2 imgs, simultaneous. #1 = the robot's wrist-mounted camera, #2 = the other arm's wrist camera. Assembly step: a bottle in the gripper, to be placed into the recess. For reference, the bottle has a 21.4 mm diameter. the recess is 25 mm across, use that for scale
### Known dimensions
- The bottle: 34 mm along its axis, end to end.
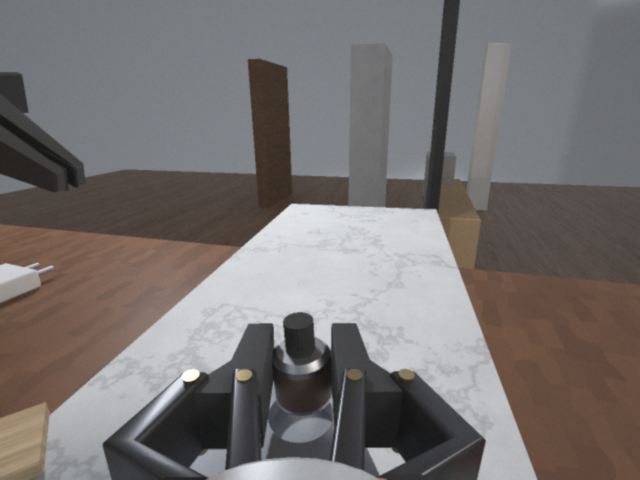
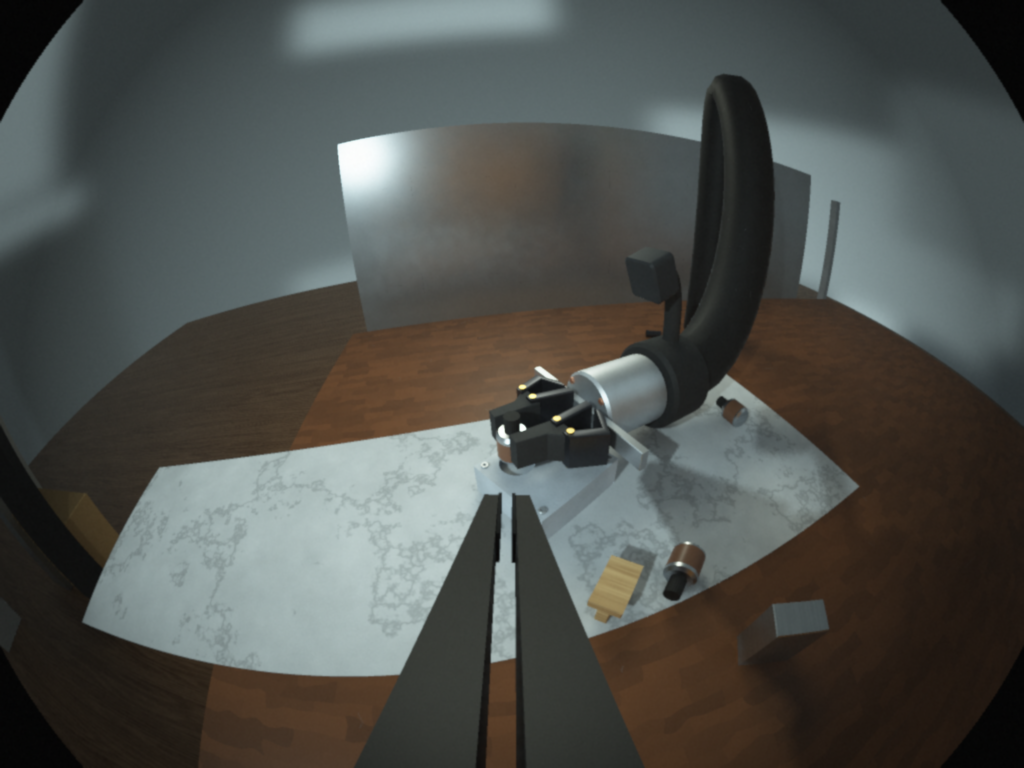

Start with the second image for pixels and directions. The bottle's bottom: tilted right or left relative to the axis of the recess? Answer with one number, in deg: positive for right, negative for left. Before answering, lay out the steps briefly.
Bottom at (513, 455)
30 mm back along its center line: (511, 420)
If it were straight, that would be at (511, 419)
The difference has a component of 0.7 px right
At about 1.59 px/mm, that's 0.7 / 1.59 = 0.4 mm
Its upper end leans asin(0.4 / 30) = 1° that way, so its bottom points left
Answer: -1

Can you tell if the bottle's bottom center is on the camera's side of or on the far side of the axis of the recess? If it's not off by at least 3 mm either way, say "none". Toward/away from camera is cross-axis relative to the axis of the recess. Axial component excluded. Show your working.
The second image: bottom at (513, 455), recess at (516, 462)
The first image: bottom at (304, 397), recess at (301, 413)
Let g be the gap along the axis, d the offset away from the second image's camera, and s the offset to the right in the second image
s ≈ -2.1 mm
In the second image it looks 5.2 mm out along the axis: 0.73 g + 0.68 d = 5.2
In the first image it looks 5.5 mm out along the axis: 0.69 g - 0.34 d - 0.64 s = 5.5
Solving: g = 6.4 mm, d = 0.8 mm
Answer: none

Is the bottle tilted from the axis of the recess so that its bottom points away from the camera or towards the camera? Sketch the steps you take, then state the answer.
Bottom at (513, 455)
30 mm back along its center line: (511, 420)
If it were straight, that would be at (511, 419)
The difference has a component of 1.0 px towards the camera
At about 0.94 px/mm, that's 1.0 / 0.94 = 1.1 mm
Its upper end leans asin(1.1 / 30) = 2° that way, so its bottom points away from the camera
Answer: away

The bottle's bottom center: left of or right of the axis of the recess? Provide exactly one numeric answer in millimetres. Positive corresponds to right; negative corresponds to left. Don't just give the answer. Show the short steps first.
Bottom at (513, 455), recess at (516, 462)
Gap along the axis ≈ 6.5 mm
Pushed straight in, it lands at (513, 462)
Its miss has a component of 3.0 px left
Scale that way ≈ 1.45 px/mm
Offset = 3.0 / 1.45 = 2.1 mm
Answer: -2.1
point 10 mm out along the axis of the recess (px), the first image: (300, 392)
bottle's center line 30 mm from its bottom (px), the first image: (298, 329)
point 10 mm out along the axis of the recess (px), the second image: (516, 451)
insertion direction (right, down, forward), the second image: [0.05, 0.86, 0.51]
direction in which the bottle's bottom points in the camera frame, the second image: [0.04, 0.84, 0.54]
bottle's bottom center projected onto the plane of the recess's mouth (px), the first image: (305, 410)

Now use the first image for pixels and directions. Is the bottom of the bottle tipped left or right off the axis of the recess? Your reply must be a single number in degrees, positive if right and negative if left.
2

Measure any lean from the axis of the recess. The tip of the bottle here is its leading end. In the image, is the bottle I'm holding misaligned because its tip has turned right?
Yes

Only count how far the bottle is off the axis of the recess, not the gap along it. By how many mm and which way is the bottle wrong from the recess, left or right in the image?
1.6 mm right

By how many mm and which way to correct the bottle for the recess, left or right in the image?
1.6 mm left
